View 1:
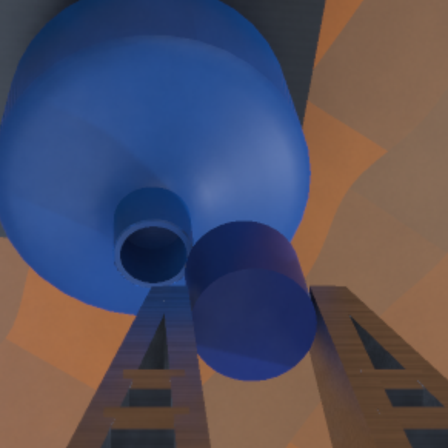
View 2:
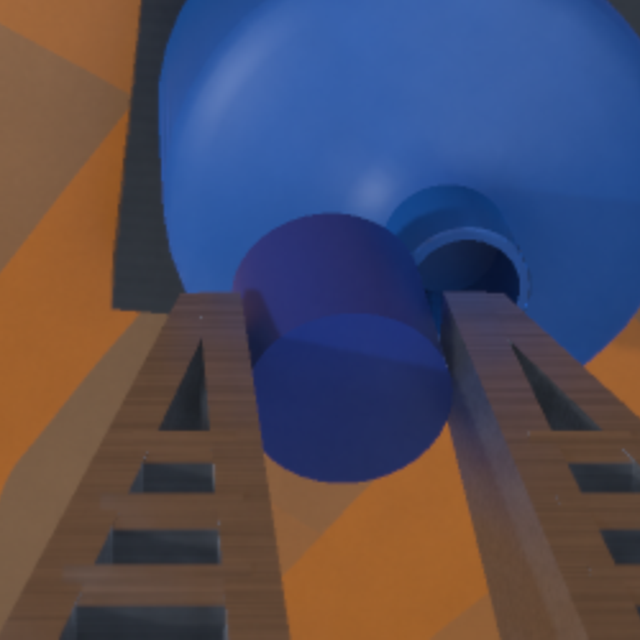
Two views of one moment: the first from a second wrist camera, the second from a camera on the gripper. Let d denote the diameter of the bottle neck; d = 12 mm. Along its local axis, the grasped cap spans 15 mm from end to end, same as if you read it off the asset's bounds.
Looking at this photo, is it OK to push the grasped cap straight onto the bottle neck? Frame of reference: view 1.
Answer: Not yet. Swing the grasped cap's rear end 7° away from the camera, pivoting on its leading end. Shift the grasped cap 12.6 mm left and 2.7 mm towards the camera. Then guide it straight on.
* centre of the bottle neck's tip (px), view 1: (153, 255)
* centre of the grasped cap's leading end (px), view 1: (241, 272)
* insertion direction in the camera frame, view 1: [0.01, -0.40, 0.92]
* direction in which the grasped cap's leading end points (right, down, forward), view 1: [0.01, -0.29, 0.96]
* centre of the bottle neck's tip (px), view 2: (465, 289)
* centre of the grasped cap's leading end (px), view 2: (325, 292)
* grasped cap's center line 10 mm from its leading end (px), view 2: (340, 361)
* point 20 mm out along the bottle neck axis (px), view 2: (514, 408)
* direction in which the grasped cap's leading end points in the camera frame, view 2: [-0.01, -0.39, 0.92]
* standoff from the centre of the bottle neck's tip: 2.7 mm
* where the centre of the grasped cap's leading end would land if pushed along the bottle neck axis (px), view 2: (322, 278)
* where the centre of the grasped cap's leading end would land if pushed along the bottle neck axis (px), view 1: (240, 262)

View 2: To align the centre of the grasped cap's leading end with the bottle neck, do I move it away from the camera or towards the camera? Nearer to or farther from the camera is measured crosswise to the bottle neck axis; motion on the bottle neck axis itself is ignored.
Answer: away

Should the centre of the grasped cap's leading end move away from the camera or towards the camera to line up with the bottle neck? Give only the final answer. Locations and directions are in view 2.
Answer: away
